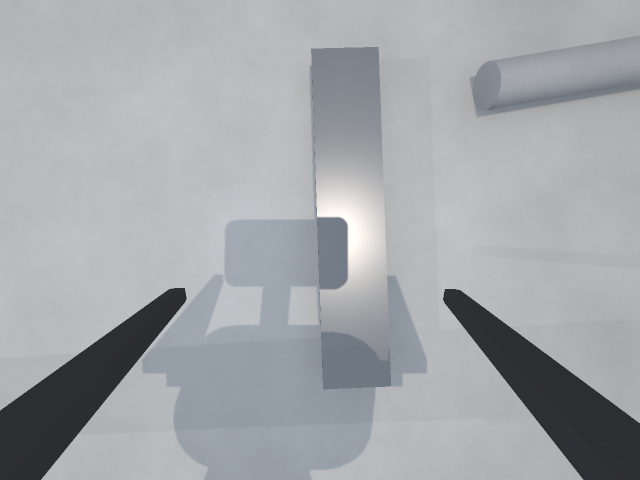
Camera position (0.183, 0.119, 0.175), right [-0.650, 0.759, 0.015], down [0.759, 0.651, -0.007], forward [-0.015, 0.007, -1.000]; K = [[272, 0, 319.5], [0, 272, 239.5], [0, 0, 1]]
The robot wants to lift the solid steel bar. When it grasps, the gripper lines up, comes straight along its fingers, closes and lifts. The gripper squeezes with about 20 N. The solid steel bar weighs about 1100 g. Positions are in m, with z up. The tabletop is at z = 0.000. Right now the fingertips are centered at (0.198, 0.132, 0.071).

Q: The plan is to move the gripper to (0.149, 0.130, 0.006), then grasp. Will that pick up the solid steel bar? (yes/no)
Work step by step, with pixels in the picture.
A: Open fingertips: (284, 211) and (441, 212)
Their height above the table: 0.006 m
Way in: clear.
The fingers overlap it by 0.013 m from their tips.
Width at the pads: 0.039 m
Once gripped, the pads press on it head-on.
Weight: about 1100 g
Center of mass: (349, 218)
The pads can hold that.
Answer: yes

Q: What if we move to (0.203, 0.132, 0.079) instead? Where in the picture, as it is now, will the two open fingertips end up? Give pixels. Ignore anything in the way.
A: (165, 308) and (444, 309)

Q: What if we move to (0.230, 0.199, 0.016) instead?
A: (282, 392) and (450, 392)
